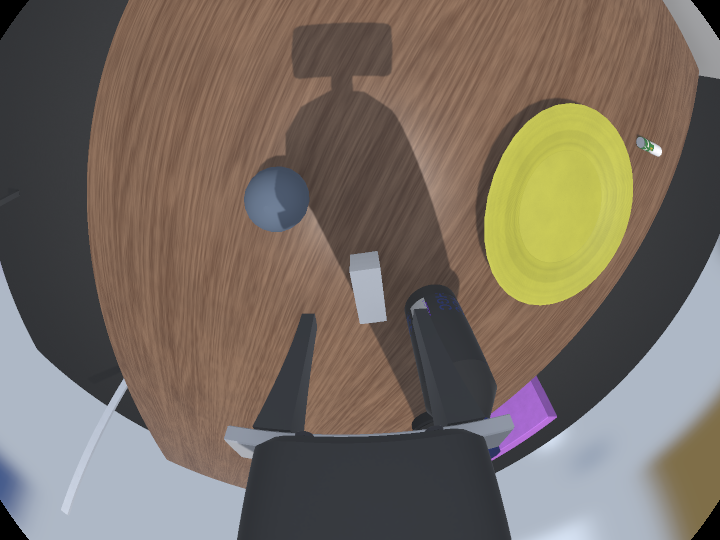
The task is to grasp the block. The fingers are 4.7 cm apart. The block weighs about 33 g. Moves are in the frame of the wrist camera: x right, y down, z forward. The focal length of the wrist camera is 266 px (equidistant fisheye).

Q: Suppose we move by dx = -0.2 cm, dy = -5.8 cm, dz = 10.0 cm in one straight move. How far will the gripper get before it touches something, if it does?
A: About 10.7 cm
